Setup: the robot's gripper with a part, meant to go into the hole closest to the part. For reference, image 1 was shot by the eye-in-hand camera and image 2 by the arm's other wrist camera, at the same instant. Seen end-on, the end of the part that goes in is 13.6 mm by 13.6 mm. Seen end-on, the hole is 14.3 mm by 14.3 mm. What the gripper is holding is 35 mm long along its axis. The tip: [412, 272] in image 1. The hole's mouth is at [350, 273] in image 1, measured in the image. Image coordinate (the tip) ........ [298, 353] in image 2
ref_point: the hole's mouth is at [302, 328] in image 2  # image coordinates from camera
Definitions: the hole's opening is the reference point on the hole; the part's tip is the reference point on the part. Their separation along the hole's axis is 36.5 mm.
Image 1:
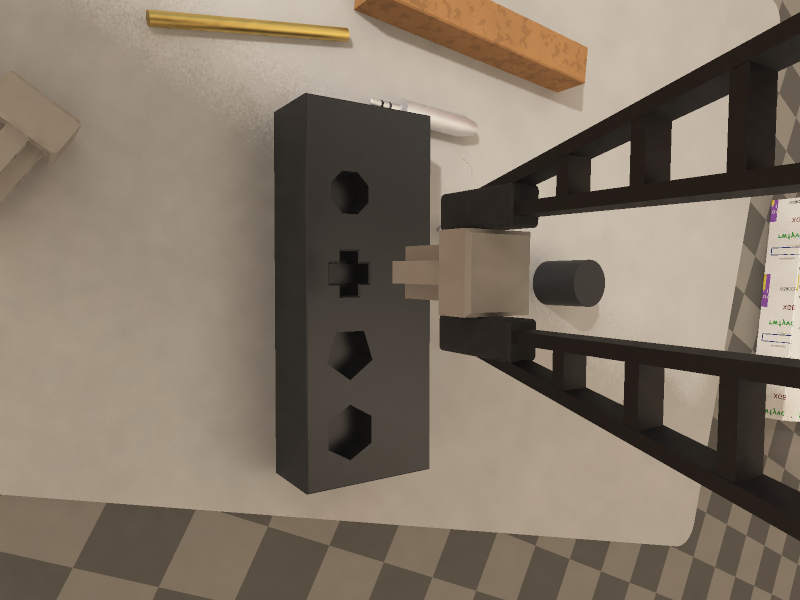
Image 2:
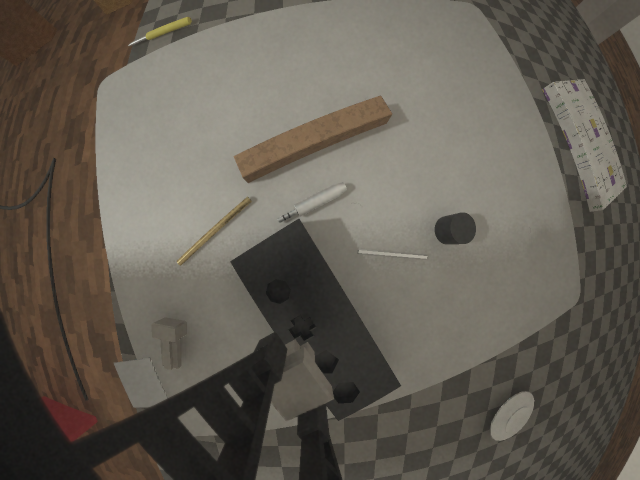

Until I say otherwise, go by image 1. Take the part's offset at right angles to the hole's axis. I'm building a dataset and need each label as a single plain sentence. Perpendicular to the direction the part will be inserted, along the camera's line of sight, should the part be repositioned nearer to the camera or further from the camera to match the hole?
It should be repositioned further from the camera.

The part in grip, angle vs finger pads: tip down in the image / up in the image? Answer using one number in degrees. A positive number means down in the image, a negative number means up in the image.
0

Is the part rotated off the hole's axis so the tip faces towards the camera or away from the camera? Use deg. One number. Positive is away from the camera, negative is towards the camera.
0

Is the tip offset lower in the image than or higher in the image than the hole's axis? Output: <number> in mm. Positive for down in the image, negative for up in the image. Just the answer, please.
0.0

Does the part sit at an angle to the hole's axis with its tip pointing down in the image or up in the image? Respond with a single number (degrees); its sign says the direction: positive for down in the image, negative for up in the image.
-1

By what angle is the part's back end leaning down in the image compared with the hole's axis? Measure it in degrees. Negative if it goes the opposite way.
1

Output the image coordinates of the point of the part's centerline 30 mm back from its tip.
[486, 273]

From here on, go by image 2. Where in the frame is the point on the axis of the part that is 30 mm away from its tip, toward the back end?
[295, 386]

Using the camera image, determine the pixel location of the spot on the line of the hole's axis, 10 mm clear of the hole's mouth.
[301, 334]

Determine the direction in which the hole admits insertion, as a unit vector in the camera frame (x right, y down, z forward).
[0.01, 0.01, 1.00]

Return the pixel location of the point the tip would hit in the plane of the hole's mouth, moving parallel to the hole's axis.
[300, 329]

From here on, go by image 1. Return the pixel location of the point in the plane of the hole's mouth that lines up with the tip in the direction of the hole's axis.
[347, 273]
